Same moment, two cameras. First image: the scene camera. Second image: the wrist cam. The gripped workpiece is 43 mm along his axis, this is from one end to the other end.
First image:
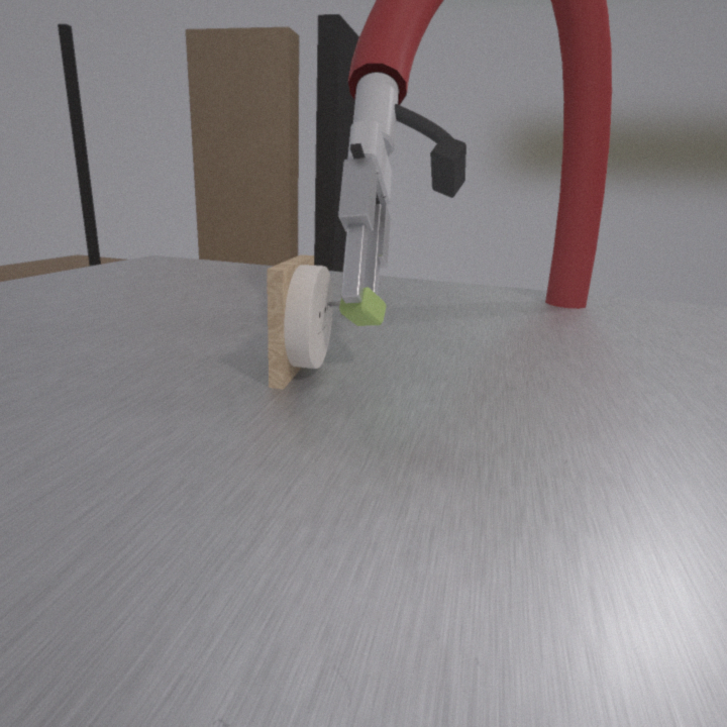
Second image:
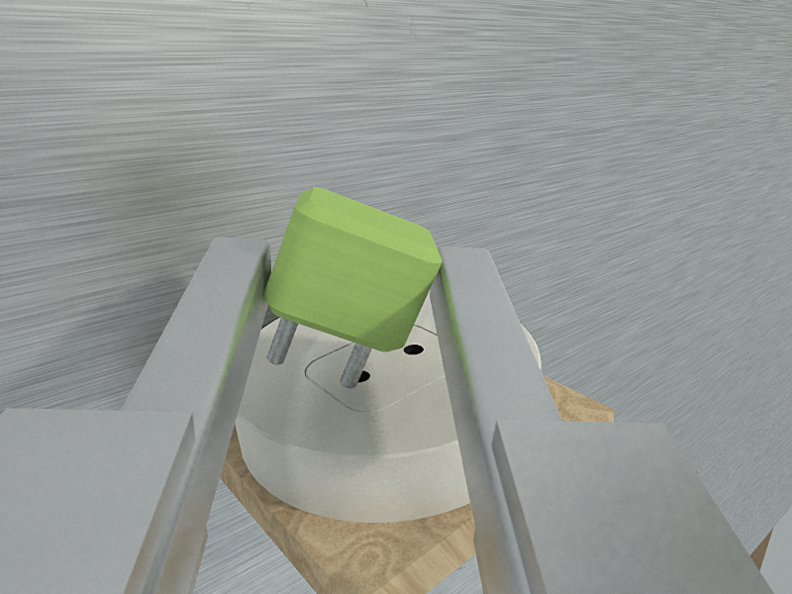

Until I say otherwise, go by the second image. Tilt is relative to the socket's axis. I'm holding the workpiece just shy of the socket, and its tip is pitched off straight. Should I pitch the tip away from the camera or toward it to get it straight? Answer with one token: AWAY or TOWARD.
AWAY

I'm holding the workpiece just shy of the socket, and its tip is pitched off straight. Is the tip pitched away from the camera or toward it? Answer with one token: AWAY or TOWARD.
TOWARD

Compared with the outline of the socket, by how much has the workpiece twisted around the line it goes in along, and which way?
Clockwise, 37°.

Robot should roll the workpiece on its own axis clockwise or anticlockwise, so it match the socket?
anticlockwise

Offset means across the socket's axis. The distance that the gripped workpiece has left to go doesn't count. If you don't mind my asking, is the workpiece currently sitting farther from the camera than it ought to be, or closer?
closer

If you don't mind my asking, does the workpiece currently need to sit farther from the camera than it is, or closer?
farther

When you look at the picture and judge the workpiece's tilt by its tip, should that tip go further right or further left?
The tip should go further right.

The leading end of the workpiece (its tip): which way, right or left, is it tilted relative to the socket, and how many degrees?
Left, 26°

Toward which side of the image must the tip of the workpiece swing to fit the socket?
Right

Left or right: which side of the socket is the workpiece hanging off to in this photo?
left
